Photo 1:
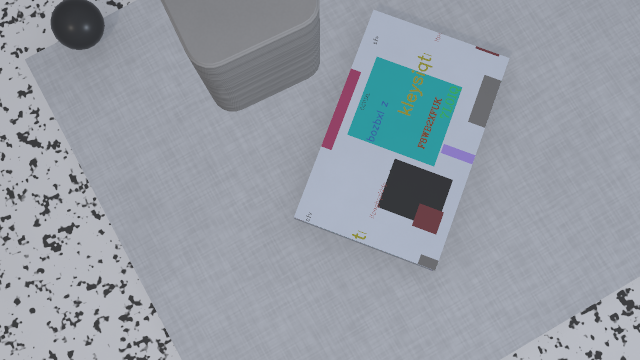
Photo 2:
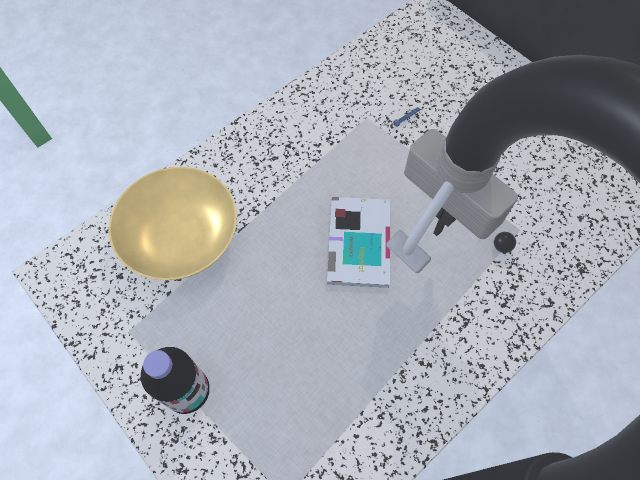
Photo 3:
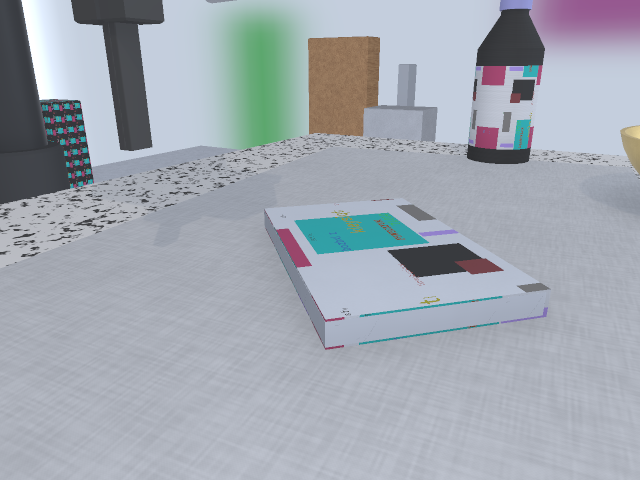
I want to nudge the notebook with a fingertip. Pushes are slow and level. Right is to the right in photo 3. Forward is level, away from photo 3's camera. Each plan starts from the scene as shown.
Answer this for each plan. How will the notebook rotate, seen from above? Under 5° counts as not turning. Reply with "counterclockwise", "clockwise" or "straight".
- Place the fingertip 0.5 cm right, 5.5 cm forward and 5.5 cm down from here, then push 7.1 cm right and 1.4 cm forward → clockwise
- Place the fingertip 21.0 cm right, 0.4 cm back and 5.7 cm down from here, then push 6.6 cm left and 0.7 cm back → clockwise
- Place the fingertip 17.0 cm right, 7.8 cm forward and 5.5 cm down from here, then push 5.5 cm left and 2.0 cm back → counterclockwise
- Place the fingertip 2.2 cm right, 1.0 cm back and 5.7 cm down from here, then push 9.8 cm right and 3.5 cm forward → straight
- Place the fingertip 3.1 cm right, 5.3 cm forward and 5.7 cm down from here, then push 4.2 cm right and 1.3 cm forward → clockwise
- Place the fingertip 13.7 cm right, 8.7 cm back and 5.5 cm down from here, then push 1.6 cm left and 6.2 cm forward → straight
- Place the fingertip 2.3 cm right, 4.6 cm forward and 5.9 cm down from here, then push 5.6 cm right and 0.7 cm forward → clockwise
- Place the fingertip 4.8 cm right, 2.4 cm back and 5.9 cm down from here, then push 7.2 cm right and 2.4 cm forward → counterclockwise
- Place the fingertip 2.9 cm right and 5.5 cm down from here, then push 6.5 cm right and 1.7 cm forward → straight
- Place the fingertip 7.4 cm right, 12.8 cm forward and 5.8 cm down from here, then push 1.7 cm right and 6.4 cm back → straight
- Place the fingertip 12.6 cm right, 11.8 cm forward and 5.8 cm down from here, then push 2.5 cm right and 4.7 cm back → clockwise
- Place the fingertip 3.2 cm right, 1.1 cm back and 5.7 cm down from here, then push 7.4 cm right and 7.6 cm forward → clockwise
